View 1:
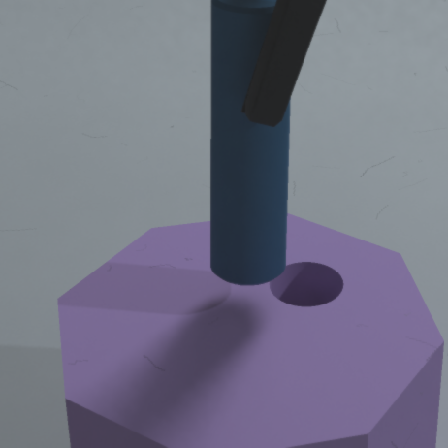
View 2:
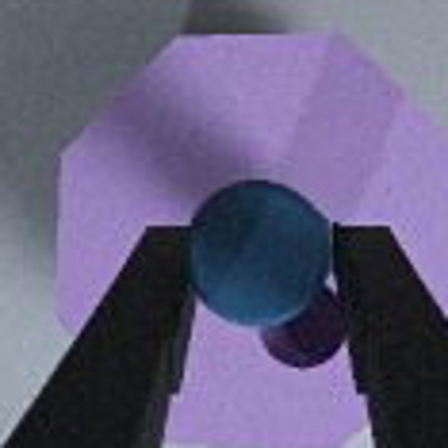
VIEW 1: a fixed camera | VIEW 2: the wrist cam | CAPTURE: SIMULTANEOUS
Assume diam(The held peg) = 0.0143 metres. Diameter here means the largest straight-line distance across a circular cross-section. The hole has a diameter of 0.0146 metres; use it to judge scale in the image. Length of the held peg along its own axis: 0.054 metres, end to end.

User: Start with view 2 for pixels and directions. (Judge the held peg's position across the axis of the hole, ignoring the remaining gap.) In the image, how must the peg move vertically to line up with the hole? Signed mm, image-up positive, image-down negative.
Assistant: -12 mm
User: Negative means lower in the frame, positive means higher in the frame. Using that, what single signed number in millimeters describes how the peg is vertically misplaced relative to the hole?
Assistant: +12 mm
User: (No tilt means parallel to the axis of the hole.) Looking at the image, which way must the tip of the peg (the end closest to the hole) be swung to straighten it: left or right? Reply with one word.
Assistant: right
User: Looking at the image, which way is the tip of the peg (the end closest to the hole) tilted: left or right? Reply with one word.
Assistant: left
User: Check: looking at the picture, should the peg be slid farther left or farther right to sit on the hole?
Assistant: Farther right
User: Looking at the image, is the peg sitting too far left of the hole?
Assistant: Yes
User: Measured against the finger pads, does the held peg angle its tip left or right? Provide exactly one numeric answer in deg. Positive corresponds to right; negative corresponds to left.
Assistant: 5.1
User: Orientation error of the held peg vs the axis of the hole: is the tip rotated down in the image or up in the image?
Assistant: up
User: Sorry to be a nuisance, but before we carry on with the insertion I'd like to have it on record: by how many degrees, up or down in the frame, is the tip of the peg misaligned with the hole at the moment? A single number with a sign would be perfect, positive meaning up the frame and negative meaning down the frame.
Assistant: +2.7°
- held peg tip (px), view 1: x=248, y=268
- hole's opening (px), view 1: x=306, y=283
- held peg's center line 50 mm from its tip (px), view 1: x=252, y=19
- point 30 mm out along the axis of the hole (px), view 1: x=308, y=151
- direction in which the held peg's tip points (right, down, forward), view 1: [-0.05, 0.93, 0.38]
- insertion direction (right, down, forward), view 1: [-0.03, 0.88, 0.47]
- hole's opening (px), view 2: x=302, y=323
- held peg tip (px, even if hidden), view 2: x=291, y=248
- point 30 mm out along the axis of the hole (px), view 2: x=267, y=332
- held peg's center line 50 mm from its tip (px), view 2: x=259, y=253
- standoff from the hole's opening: 6 mm
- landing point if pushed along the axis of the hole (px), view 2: x=298, y=250
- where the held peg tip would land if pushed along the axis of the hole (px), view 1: x=248, y=294
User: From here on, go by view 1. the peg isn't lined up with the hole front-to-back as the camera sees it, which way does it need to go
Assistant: back, away from the camera
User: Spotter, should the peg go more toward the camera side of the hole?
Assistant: No
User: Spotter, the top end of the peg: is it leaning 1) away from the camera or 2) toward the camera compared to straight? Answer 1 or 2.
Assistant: 1
